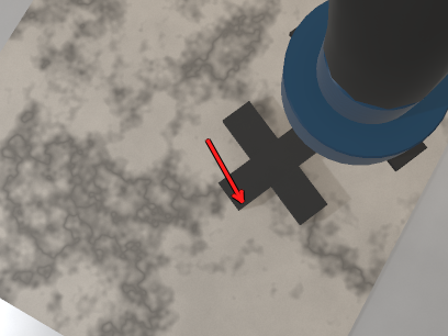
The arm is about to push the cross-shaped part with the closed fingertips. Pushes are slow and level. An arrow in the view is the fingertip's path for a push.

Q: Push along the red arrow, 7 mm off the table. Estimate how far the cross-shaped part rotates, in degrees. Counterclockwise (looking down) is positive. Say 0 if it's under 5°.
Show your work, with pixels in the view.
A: The push goes from [207, 140] to [241, 201].
In the view, it goes mostly down.
The center of mass is at [274, 163].
The push's line passes left of the center of mass.
Pushing down, left of the center of mass, turns it counterclockwise.
Answer: 31
